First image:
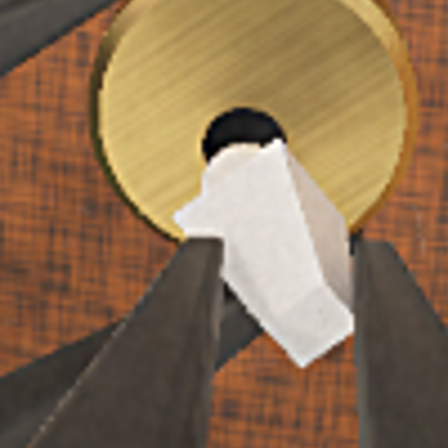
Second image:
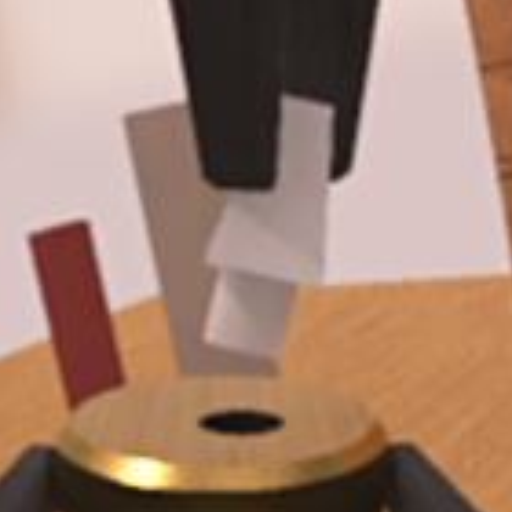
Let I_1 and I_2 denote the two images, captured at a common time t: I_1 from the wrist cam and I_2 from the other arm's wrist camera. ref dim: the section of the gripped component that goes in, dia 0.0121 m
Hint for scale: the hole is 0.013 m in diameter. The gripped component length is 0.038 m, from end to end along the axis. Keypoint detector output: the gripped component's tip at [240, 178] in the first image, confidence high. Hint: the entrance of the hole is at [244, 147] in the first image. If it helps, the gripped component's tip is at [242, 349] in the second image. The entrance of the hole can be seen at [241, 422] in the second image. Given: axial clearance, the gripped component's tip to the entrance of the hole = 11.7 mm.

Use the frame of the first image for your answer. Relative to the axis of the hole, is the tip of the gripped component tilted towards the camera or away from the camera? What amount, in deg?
Towards, 4°
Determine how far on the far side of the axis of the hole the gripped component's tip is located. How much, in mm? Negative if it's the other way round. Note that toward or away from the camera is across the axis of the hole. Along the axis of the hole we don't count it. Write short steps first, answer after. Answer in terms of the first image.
The first image: tip at [240, 178], hole at [244, 147]
The second image: tip at [242, 349], hole at [241, 422]
Let g be the gap along the axis, d the offset away from the first image's camera, and s the offset to the right in the first image
s ≈ 0.0 mm
In the first image it looks 4.7 mm out along the axis: 0.38 g + 0.92 d = 4.7
In the second image it looks 11.1 mm out along the axis: 0.95 g - 0.2 d + 0.23 s = 11.1
Solving: g = 11.7 mm, d = 0.3 mm
Answer: 0.3
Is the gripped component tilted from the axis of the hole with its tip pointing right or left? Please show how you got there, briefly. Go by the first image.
Tip at [240, 178]
30 mm back along its center line: [294, 289]
If it were straight, that would be at [229, 272]
The difference has a component of 66.8 px right
At about 7.78 px/mm, that's 66.8 / 7.78 = 8.6 mm
Its rear end leans asin(8.6 / 30) = 17° that way, so its tip points left
Answer: Left
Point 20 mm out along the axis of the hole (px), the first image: [238, 200]
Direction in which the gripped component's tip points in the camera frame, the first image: [-0.26, -0.34, 0.90]
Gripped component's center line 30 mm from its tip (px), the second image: [287, 158]
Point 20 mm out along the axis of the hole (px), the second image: [241, 295]
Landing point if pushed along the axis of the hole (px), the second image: [242, 422]
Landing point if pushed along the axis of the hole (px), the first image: [244, 148]
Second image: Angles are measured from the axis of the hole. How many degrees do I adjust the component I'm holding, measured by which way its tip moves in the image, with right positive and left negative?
14°
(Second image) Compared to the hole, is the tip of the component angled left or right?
Left.
